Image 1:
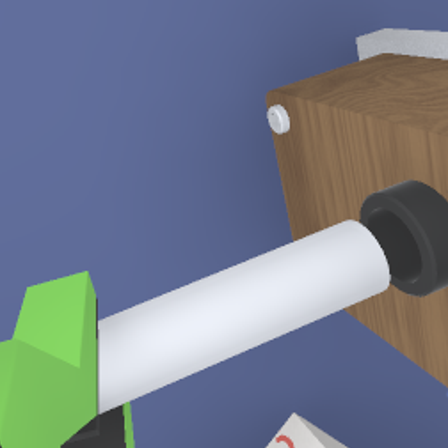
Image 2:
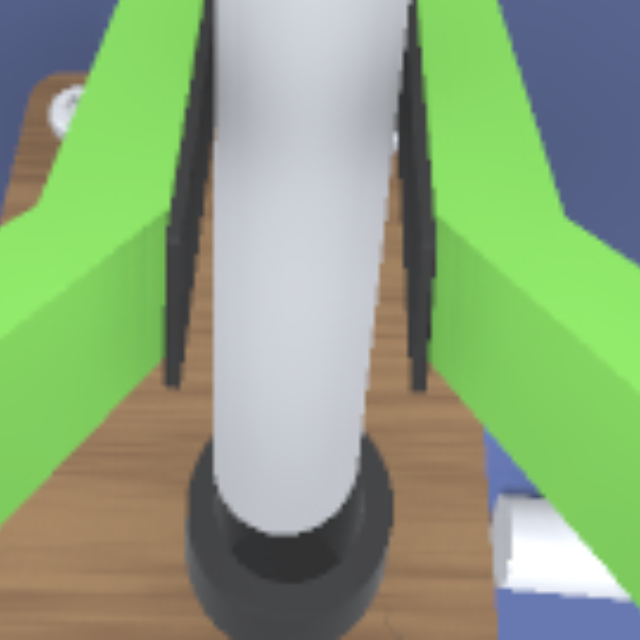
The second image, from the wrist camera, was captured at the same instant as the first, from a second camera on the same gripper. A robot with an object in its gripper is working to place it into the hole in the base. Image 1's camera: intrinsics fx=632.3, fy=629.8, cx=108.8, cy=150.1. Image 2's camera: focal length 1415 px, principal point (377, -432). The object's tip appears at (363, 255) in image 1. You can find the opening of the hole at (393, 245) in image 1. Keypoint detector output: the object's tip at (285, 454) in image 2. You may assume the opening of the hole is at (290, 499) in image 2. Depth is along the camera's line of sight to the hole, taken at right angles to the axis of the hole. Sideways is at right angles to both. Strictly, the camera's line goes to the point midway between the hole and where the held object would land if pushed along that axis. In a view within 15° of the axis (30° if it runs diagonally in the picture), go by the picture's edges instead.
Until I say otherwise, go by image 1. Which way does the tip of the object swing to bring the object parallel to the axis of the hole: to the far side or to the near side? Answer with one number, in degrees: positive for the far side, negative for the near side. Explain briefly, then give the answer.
If it were straight, the object would be seen about 62° from end-on
It's seen about 63° from end-on
Its back end leans 63 - 62 = 1° to the far side, so its tip points to the near side
=> +1

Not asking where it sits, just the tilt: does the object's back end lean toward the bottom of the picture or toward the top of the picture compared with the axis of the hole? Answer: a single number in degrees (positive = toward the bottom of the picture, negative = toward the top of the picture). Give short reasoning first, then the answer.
Tip at (363, 255)
30 mm back along its center line: (179, 332)
If it were straight, that would be at (178, 329)
The difference has a component of 3.4 px toward the bottom of the picture
At about 7.5 px/mm, that's 3.4 / 7.5 = 0.5 mm
Its back end leans asin(0.5 / 30) = 1° that way, so its tip points toward the top of the picture
=> +1

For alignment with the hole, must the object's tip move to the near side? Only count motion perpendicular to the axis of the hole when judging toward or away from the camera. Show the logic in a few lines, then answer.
Image 1: tip at (363, 255), hole at (393, 245)
Image 2: tip at (285, 454), hole at (290, 499)
Let g be the gap along the axis, d the offset away from image 1's camera, and s the offset downward in image 1
s ≈ -0.2 mm
In image 1 it looks 4.3 mm out along the axis: 0.87 g + 0.5 d = 4.3
In image 2 it looks -0.7 mm across the axis (right is positive): -0.61 d - 0.79 s = -0.7
Solving: g = 4.1 mm, d = 1.4 mm
=> yes
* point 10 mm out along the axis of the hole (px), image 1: (334, 268)
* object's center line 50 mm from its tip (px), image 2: (311, 12)
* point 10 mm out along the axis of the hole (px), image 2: (297, 432)
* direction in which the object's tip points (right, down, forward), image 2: [-0.06, 0.85, 0.52]
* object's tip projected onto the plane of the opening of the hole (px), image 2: (283, 481)
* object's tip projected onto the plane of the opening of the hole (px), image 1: (387, 245)
